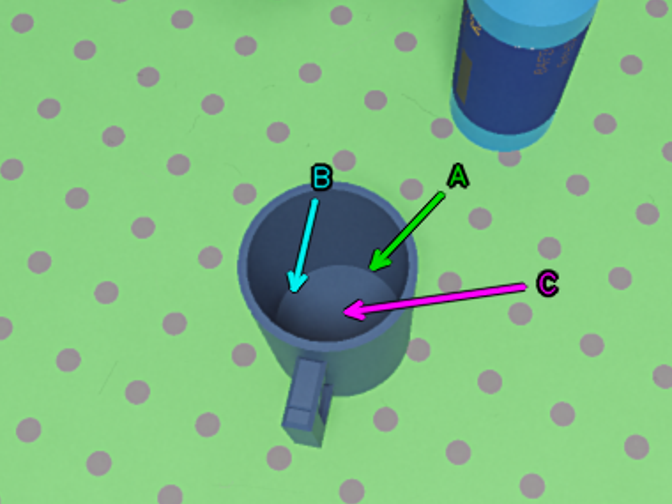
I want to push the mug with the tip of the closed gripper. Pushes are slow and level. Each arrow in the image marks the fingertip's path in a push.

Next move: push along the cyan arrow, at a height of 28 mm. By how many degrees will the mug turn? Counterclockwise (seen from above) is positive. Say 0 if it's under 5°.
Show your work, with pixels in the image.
The push goes from (315, 201) to (294, 289).
In the image, it goes mostly down.
The center of mass is at (332, 317). Projected to the push's height, it's at (333, 321).
The push's line passes left of the center of mass.
Pushing down, left of the center of mass, turns it counterclockwise.
Answer: 39
